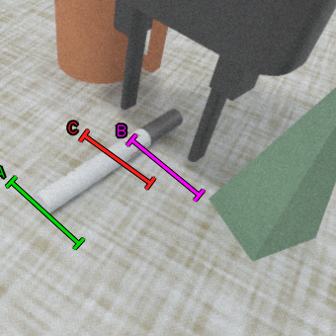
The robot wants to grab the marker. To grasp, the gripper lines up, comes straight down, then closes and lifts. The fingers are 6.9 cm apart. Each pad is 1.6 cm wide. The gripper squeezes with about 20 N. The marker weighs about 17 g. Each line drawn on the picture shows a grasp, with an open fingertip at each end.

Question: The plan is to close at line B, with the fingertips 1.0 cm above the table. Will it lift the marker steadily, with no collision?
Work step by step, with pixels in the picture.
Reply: Open fingertips: (131, 140) and (199, 195)
Way in: a finger hits the marker at (135, 132).
Answer: No.
